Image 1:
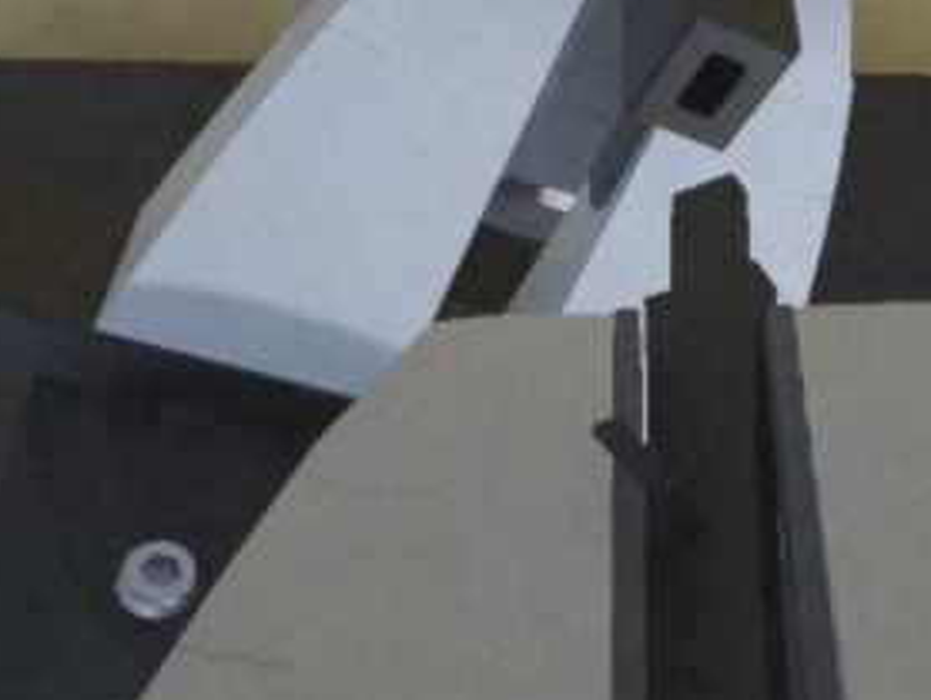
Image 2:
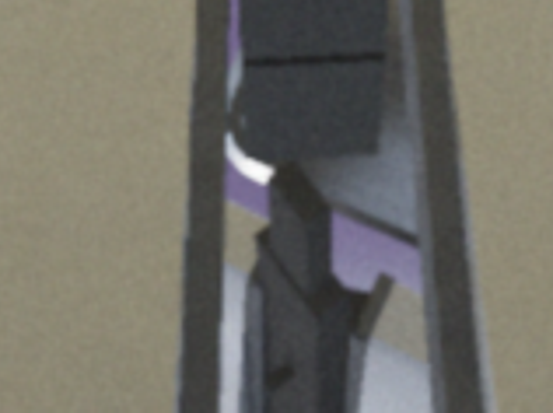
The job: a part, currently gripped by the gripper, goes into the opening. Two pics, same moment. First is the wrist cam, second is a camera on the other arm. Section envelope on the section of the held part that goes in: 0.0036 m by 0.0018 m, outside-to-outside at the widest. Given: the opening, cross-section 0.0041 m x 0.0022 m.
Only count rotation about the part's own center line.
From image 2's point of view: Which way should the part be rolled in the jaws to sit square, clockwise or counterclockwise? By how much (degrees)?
Counterclockwise, 28 degrees
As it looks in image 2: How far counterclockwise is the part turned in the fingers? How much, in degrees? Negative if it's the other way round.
-28
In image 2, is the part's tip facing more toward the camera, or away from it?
Toward
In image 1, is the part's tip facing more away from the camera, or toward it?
Away
